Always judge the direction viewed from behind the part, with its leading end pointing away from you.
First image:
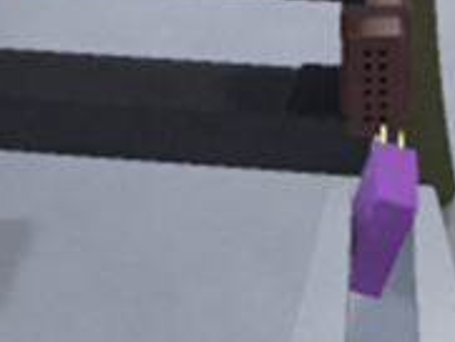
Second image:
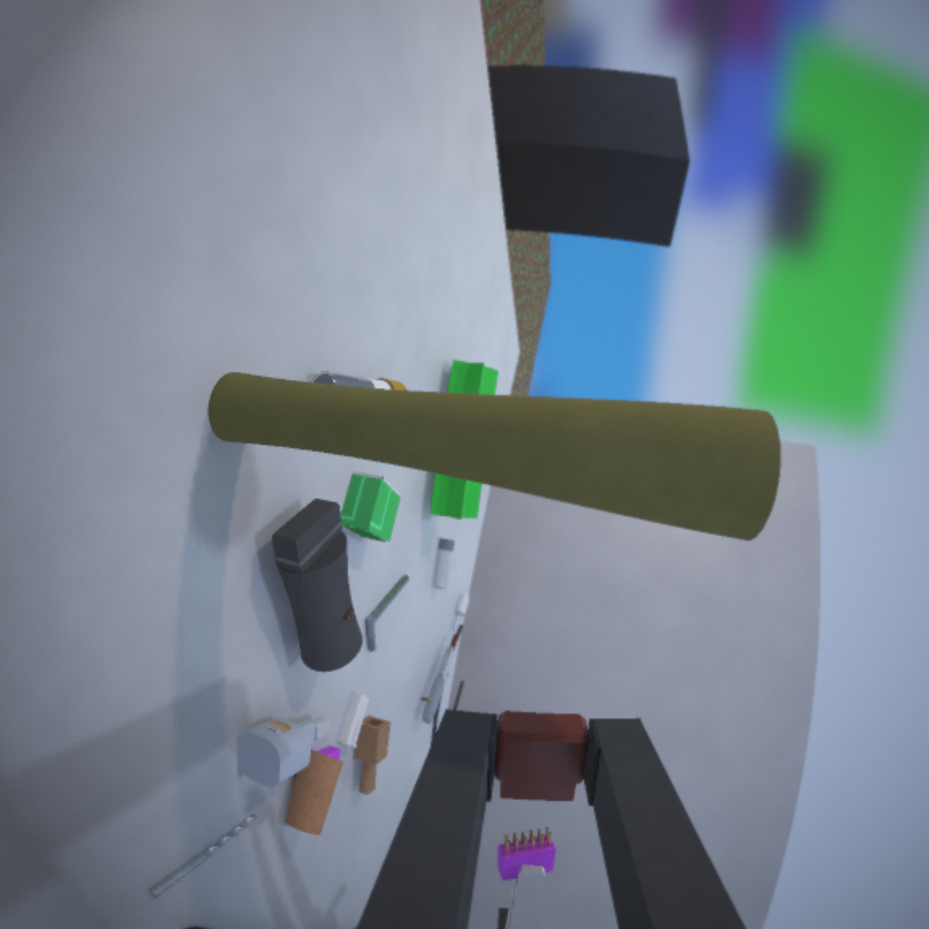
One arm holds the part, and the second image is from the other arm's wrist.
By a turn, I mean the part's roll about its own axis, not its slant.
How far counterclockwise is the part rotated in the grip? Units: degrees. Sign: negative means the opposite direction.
-18.9

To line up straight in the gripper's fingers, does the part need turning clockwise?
No
